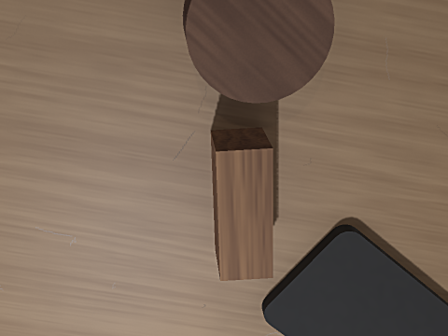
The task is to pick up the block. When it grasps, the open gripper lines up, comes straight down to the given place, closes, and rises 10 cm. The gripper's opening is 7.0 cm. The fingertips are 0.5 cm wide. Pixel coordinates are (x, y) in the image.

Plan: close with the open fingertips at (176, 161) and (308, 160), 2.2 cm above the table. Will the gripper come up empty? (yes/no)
no
